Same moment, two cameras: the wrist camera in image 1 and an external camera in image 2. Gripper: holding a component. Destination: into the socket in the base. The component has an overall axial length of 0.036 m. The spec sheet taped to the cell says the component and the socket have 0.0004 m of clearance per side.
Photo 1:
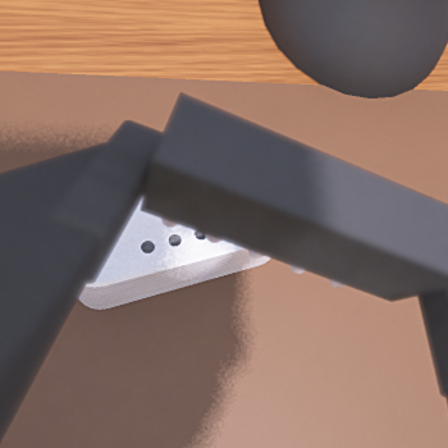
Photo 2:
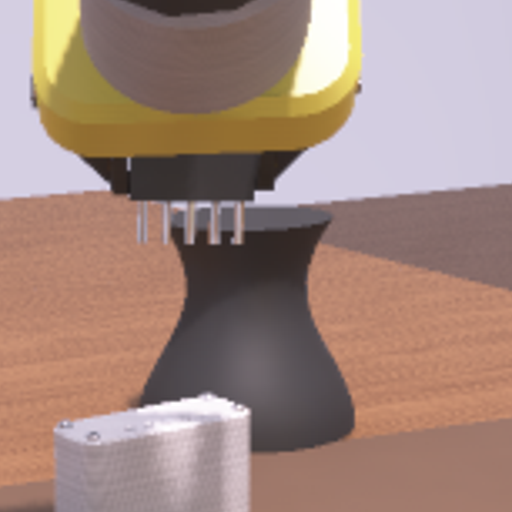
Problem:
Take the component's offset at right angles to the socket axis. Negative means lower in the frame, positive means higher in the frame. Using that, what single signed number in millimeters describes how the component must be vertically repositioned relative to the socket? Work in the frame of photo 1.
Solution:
+22.4 mm
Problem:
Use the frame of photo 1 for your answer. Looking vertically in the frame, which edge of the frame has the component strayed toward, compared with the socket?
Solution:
The bottom edge
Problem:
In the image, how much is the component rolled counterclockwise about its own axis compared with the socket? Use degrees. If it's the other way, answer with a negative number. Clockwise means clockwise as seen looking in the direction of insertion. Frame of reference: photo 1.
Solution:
-34.7
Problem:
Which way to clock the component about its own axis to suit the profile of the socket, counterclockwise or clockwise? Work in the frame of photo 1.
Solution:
Counterclockwise
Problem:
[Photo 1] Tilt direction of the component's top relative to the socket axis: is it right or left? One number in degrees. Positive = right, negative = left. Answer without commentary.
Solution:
1.6
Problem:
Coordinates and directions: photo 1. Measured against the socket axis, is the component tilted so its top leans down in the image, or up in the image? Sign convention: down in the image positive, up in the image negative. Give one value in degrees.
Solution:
3.1
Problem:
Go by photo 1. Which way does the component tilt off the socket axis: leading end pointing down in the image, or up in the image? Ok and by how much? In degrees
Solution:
Up, 3.1°
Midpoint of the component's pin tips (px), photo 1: (257, 250)
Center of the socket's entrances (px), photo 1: (201, 233)
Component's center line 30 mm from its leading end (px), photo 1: (315, 204)
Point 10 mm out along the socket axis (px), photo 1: (205, 223)
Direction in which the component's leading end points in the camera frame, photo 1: [-0.33, 0.29, 0.90]
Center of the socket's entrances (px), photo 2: (166, 421)
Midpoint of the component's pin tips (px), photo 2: (189, 243)
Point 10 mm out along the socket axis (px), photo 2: (166, 394)
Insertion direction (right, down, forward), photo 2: [0.04, 0.95, 0.31]
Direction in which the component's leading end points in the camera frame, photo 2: [0.00, 0.93, 0.36]
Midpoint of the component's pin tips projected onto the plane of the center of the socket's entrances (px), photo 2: (190, 437)
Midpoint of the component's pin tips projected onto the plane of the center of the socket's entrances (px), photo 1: (203, 308)
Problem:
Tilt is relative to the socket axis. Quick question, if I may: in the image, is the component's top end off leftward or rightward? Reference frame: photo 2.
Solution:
It is off 2.3° rightward.
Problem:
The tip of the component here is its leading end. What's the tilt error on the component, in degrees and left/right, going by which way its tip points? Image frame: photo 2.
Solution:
2.3° left
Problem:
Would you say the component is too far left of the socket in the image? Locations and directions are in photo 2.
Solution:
No
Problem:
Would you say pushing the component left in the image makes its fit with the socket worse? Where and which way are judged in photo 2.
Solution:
No
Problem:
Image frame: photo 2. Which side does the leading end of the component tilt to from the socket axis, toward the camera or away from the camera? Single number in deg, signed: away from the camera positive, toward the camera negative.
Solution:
2.6
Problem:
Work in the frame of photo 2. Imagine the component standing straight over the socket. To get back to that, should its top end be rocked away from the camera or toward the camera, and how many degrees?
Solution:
Away from the camera, 2.6 degrees.
